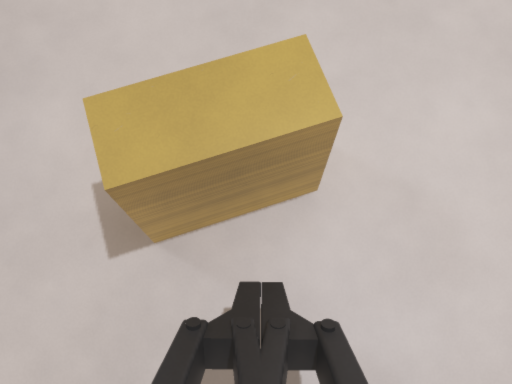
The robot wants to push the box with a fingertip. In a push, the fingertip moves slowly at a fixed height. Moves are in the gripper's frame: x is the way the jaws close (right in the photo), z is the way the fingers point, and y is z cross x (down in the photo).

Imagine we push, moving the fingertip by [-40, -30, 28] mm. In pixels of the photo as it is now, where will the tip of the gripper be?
[158, 185]

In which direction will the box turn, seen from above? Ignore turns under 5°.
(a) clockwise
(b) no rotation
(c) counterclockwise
a

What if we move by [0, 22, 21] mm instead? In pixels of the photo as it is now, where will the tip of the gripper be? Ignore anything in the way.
[260, 309]

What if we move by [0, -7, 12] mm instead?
[261, 260]
